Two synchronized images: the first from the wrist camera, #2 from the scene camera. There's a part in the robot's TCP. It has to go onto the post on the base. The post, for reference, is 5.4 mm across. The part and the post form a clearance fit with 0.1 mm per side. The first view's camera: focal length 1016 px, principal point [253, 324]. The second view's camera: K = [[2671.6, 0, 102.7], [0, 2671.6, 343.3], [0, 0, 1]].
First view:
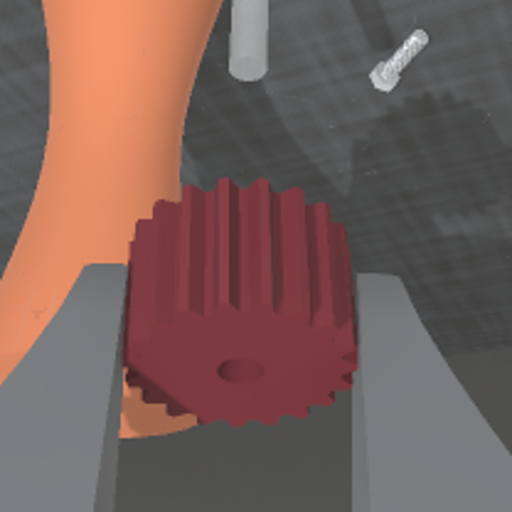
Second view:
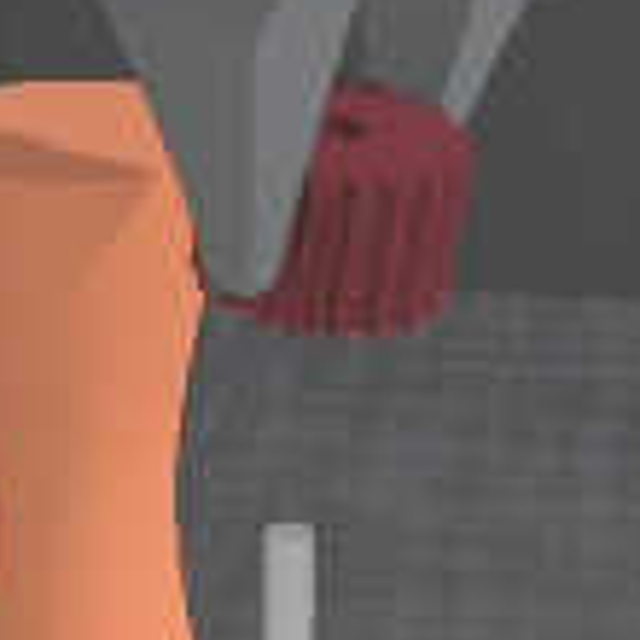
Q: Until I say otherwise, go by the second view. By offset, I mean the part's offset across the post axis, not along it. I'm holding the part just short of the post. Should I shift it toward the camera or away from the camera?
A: I should shift it away from the camera.

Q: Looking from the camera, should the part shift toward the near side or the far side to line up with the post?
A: Far side

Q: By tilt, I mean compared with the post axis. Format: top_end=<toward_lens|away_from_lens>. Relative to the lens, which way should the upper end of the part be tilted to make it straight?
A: top_end=away_from_lens

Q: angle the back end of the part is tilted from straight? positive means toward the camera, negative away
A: +7.2°

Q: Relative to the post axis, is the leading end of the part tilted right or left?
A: left

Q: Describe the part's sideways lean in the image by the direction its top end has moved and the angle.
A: Right, 7.2°

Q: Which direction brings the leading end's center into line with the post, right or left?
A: left

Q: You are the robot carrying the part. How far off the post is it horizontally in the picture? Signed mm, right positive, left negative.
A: +2.9 mm
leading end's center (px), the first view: [239, 251]
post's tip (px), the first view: [247, 69]
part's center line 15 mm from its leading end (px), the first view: [240, 350]
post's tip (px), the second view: [289, 532]
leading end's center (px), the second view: [317, 277]
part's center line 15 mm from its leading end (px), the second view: [336, 152]
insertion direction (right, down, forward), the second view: [0.02, 0.93, 0.37]
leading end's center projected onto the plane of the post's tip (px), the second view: [315, 539]
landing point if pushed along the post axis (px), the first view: [247, 53]
